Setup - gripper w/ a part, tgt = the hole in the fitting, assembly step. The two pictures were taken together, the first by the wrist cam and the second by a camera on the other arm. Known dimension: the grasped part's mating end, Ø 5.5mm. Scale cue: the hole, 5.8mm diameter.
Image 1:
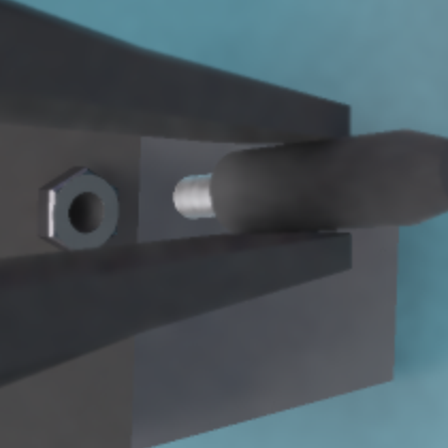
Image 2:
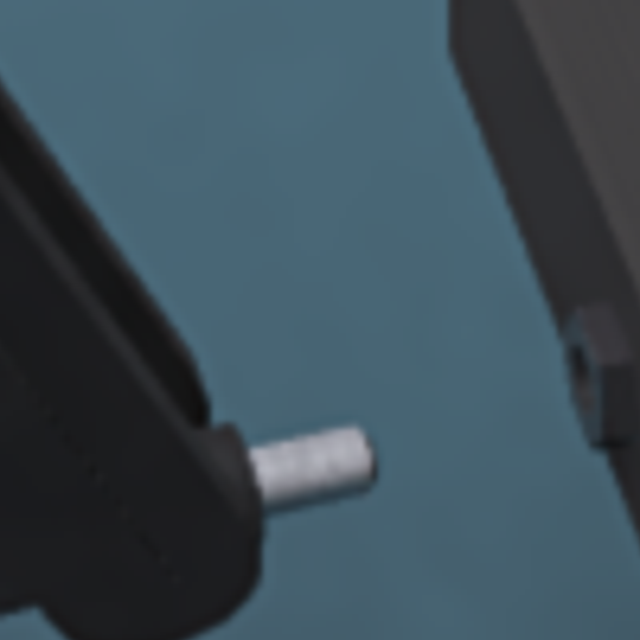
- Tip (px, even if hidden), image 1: [187, 197]
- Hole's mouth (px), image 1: [86, 212]
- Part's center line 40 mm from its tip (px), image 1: [422, 175]
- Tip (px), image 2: [369, 457]
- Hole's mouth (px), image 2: [583, 380]
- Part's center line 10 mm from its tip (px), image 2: [253, 485]
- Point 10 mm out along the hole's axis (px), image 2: [467, 401]
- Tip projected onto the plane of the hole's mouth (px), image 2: [593, 416]
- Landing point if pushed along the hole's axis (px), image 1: [93, 190]

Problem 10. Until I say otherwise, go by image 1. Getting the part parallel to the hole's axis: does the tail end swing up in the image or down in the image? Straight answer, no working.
Down

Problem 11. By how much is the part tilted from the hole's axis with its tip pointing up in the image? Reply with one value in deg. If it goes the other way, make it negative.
-6

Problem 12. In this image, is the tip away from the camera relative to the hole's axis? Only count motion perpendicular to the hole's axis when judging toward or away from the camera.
Yes

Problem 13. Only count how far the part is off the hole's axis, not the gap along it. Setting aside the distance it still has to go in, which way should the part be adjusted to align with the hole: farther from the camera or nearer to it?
Nearer

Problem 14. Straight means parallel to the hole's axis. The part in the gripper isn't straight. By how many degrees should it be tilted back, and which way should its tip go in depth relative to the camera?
5°, tip toward the camera

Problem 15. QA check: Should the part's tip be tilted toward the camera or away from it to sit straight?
The tip should be tilted 5° toward the camera.

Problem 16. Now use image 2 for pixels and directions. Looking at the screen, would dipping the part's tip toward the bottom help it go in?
Yes
